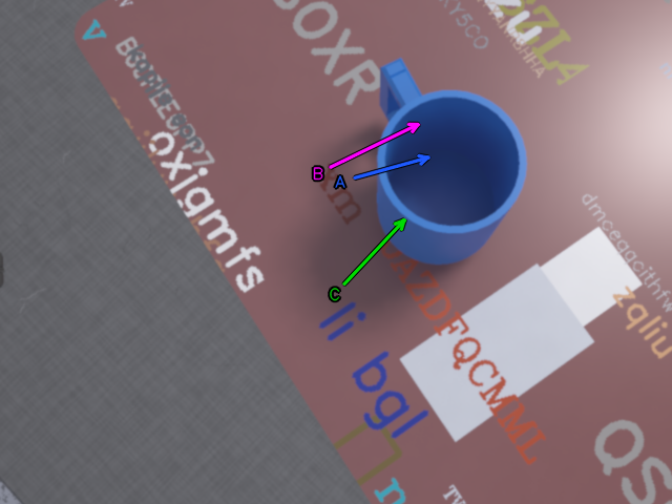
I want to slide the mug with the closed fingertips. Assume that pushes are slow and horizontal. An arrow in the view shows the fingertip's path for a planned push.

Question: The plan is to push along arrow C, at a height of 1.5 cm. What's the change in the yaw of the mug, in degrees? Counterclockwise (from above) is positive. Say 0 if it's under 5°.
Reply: 0
